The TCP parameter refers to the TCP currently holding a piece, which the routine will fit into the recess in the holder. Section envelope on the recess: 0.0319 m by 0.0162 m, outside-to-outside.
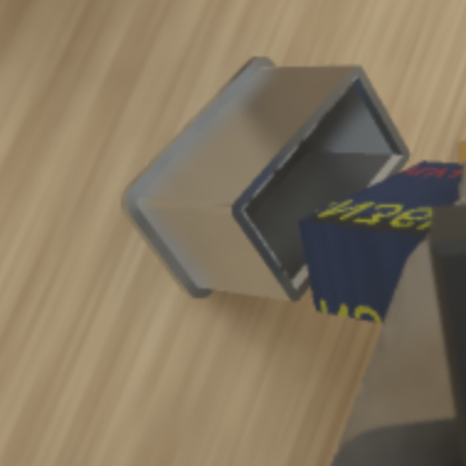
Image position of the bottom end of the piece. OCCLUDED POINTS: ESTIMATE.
[369, 232]
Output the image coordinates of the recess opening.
[327, 180]
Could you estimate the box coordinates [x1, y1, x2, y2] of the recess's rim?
[247, 84, 397, 281]
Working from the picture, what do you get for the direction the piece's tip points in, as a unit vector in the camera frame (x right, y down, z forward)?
[-0.79, -0.06, 0.60]
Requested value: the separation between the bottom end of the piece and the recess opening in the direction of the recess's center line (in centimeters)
0.9 cm
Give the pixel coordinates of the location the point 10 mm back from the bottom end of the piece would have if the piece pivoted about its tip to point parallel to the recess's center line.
[414, 236]
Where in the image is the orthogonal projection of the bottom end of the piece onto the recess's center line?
[364, 182]
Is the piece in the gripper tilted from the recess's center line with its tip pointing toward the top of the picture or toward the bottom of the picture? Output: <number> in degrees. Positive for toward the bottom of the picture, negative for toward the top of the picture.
-1
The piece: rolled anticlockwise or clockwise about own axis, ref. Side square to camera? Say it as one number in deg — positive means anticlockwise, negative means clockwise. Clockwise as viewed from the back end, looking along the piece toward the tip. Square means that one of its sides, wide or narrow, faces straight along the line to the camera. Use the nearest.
25
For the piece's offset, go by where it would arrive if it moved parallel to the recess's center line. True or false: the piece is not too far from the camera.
False
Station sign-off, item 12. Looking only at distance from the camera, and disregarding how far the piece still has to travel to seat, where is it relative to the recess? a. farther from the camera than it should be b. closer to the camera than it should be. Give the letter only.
a
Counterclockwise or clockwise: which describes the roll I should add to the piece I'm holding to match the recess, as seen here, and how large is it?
Counterclockwise, 24°.
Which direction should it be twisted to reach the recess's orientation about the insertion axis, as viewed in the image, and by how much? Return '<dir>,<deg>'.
counterclockwise,24
